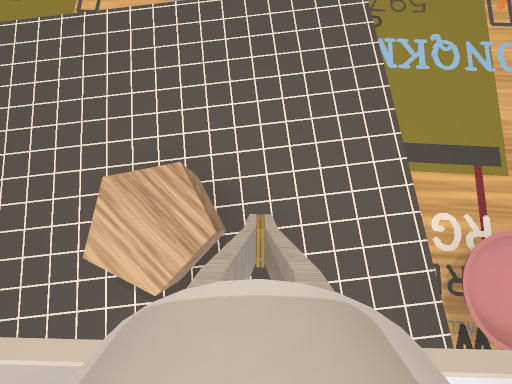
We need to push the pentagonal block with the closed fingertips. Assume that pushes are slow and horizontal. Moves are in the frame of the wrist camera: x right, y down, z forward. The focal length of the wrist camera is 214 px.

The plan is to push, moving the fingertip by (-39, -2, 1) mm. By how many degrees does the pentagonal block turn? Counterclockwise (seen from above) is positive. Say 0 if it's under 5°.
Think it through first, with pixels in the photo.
The push goes from (260, 230) to (200, 226).
In the photo, it goes mostly left.
The center of mass is at (161, 223).
The push's line passes through the center of mass.
Pushing left, through the center of mass, slides it with almost no turn.
Answer: 0
